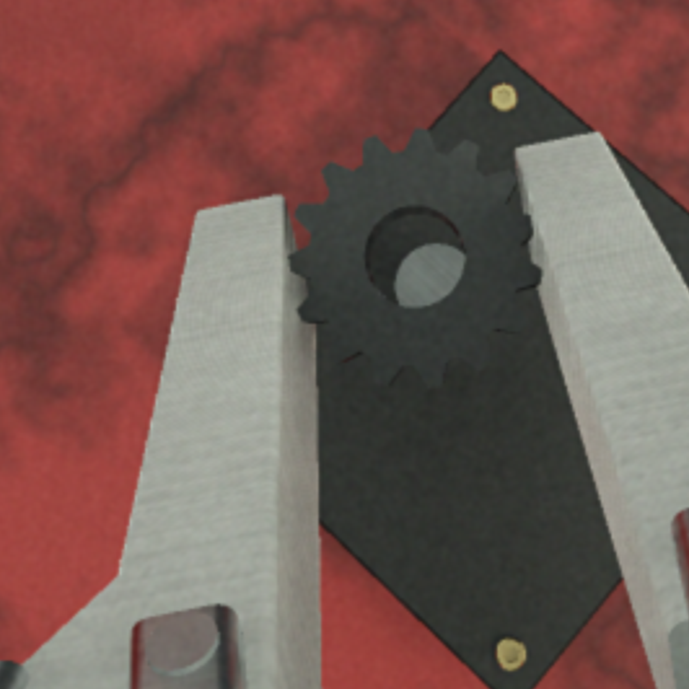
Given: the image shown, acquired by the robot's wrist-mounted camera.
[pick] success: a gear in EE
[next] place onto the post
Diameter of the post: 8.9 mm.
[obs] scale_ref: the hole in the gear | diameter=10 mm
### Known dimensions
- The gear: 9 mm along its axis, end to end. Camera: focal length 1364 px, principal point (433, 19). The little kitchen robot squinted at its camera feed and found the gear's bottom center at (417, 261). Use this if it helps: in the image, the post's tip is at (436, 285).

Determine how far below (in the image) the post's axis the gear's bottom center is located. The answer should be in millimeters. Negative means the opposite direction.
-2.3
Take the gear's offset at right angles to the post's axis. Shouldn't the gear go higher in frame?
No
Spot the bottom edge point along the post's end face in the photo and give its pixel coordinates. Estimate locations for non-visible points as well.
(436, 327)
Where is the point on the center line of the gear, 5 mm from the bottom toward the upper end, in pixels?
(416, 258)
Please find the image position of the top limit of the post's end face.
(436, 243)
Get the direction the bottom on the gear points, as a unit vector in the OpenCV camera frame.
[0.02, 0.24, 0.97]
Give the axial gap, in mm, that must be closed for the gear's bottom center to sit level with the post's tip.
Hard to tell when looking along the axis: about 0 to 12 mm. A side view would help.
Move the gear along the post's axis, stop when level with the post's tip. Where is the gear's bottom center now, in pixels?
(418, 263)
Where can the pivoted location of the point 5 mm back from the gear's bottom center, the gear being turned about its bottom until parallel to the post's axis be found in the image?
(416, 258)
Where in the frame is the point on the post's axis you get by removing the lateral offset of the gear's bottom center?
(435, 284)
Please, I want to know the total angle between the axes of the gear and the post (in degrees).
0°
